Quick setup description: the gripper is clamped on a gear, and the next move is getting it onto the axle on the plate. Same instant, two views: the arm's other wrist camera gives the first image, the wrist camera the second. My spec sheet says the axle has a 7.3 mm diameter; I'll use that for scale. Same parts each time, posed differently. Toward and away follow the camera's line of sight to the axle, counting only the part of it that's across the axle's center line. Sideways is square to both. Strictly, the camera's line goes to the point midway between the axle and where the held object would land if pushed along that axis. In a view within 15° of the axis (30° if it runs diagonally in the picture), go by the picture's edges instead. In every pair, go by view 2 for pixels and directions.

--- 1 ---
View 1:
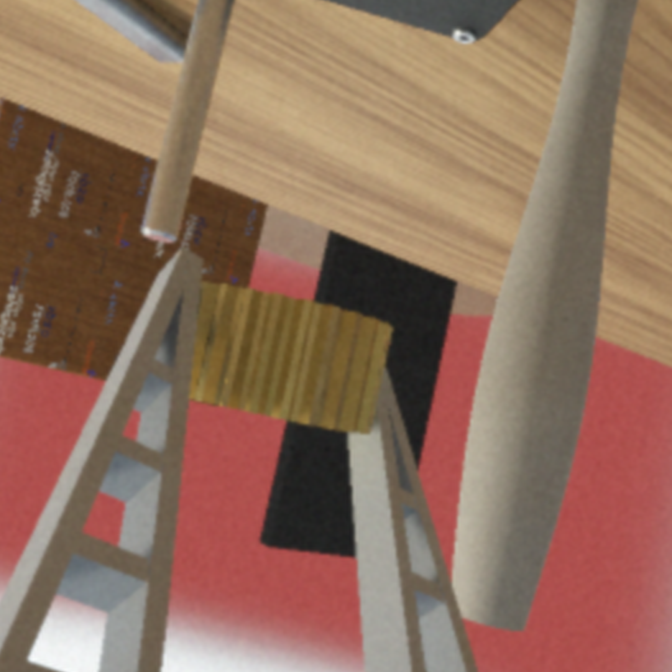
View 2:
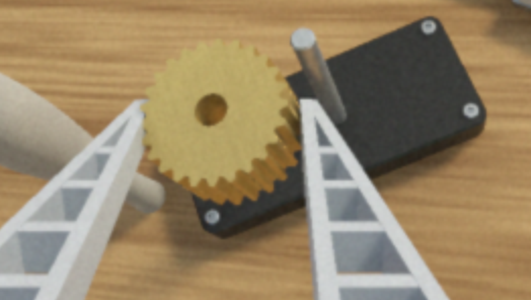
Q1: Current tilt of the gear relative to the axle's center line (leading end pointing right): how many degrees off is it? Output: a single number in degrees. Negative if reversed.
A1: 1.7

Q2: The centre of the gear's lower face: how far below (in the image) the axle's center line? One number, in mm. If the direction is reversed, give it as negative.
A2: 30

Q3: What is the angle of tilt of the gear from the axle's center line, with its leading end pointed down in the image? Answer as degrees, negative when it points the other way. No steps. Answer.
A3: 1.6

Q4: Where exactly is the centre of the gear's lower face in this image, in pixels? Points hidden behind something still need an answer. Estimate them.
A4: (235, 134)

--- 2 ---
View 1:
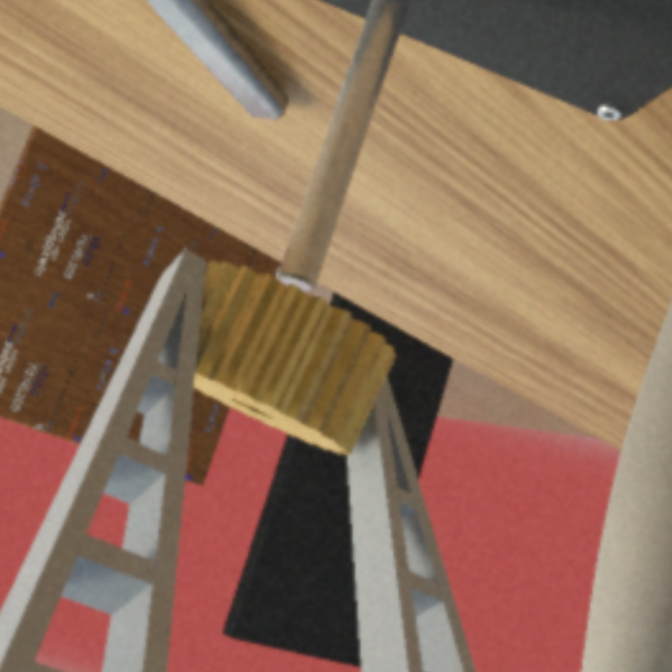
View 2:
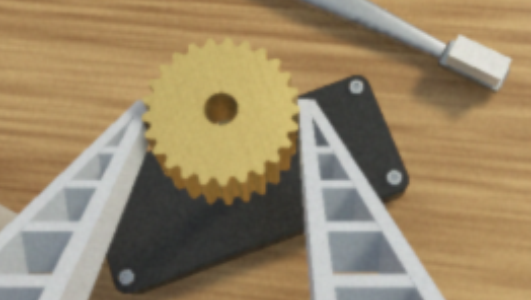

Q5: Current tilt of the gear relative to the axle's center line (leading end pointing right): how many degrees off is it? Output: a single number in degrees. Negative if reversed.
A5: -6.9

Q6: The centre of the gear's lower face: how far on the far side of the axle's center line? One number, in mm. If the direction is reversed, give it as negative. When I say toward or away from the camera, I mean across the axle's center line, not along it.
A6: -4

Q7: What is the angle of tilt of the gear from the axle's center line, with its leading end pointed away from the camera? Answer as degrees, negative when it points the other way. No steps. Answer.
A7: -1.0

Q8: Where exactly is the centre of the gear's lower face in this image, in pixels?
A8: (226, 134)
